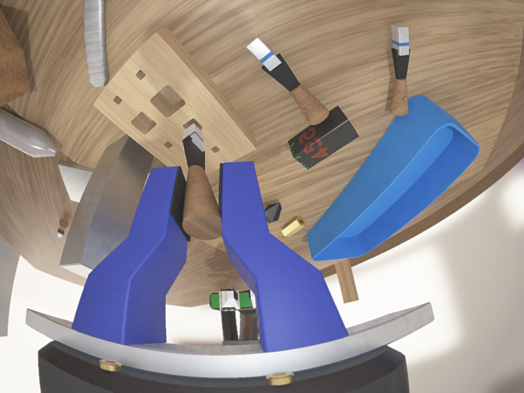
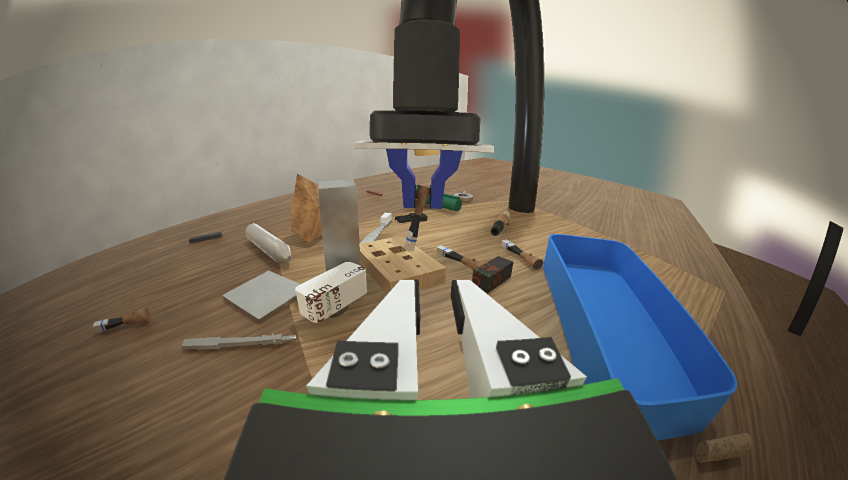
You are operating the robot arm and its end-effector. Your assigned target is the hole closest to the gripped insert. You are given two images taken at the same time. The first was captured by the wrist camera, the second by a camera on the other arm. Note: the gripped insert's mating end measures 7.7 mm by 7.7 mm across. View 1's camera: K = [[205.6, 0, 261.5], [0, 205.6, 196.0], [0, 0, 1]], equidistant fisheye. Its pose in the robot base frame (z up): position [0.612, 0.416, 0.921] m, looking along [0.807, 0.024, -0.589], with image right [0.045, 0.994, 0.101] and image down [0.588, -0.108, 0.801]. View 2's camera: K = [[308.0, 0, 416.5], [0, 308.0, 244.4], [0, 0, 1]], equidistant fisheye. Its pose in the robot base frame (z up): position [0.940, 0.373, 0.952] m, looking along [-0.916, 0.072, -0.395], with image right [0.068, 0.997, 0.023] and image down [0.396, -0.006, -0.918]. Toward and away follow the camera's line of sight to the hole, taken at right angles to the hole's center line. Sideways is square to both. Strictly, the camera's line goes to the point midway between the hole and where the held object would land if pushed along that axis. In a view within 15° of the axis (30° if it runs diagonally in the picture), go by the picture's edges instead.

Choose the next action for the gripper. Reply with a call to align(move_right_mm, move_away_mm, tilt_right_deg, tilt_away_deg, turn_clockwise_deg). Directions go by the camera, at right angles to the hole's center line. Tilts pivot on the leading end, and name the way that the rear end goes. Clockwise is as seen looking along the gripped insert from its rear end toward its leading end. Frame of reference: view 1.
align(-0.6, 1.9, -8, 12, -2)

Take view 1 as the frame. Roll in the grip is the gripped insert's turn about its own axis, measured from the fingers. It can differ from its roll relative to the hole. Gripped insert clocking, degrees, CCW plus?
+30°

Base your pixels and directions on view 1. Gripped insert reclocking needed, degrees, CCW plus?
-30°
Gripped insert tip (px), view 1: [192, 132]
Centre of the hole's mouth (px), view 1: [192, 127]
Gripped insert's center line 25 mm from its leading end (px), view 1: [195, 157]
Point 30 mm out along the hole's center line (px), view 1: [183, 164]
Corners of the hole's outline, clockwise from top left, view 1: [182, 126], [193, 117], [203, 128], [192, 135]
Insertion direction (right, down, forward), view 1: [-0.10, -0.80, 0.59]
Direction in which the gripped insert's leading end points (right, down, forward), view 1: [-0.31, -0.69, 0.65]
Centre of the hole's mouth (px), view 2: [407, 257]
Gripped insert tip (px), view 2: [408, 250]
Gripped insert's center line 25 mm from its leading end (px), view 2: [414, 225]
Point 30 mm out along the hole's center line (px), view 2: [407, 228]
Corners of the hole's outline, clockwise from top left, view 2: [401, 256], [409, 254], [413, 258], [405, 260]
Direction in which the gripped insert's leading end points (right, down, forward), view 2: [-0.24, 0.93, 0.27]
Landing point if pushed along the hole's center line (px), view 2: [408, 256]
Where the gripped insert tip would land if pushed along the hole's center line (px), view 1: [194, 124]

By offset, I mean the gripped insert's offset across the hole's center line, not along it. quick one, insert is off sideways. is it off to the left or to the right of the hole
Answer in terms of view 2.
to the right
